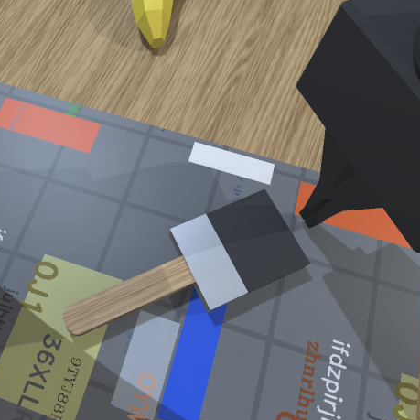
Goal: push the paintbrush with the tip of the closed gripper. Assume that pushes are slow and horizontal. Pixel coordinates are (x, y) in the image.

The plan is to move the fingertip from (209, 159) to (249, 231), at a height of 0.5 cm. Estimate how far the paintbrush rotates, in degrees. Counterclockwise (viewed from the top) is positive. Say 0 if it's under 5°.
-15
